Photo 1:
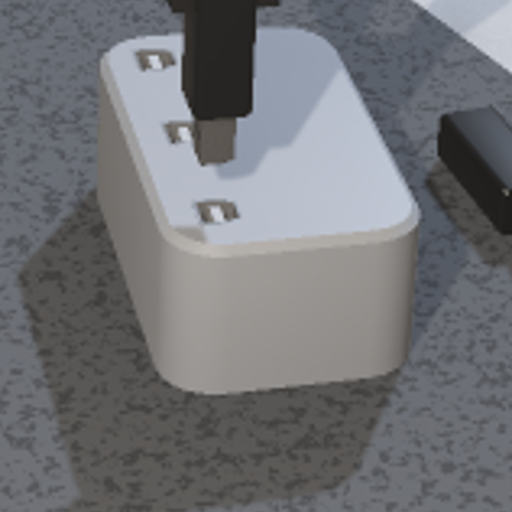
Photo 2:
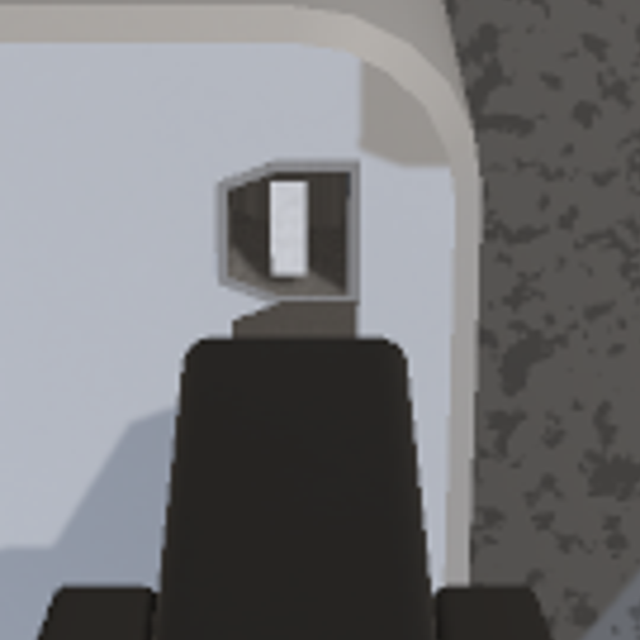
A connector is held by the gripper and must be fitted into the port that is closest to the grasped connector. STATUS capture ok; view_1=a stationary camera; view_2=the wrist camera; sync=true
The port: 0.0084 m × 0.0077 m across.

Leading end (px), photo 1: x=213, y=155
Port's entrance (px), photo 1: x=217, y=211
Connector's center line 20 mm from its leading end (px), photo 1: x=217, y=67
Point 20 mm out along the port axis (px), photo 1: x=221, y=124
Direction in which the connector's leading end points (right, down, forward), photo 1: [-0.08, 0.92, 0.39]
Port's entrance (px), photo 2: x=288, y=233
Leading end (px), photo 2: x=294, y=361
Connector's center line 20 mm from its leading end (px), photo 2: x=294, y=524
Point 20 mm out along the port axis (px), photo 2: x=287, y=368
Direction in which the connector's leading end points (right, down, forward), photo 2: [0.00, -0.27, 0.96]
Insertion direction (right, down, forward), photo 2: [0.00, -0.27, 0.96]
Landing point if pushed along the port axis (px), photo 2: x=294, y=289
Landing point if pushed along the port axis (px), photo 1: x=211, y=201

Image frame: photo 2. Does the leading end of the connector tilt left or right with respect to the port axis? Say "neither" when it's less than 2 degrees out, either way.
neither

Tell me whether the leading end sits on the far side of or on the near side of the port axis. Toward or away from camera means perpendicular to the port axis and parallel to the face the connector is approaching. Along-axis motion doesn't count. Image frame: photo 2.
Far side

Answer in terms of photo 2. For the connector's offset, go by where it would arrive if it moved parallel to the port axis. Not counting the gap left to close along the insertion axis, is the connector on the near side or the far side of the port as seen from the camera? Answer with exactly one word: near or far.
far
